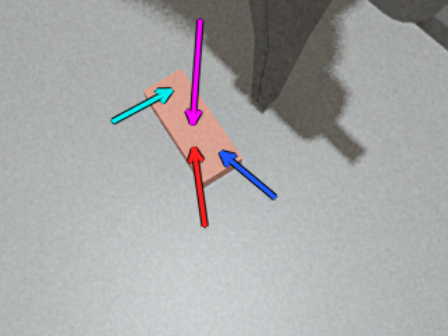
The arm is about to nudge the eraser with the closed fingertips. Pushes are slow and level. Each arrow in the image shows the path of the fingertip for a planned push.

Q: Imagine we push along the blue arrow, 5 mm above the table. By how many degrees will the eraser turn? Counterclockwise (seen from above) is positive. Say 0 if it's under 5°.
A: 0
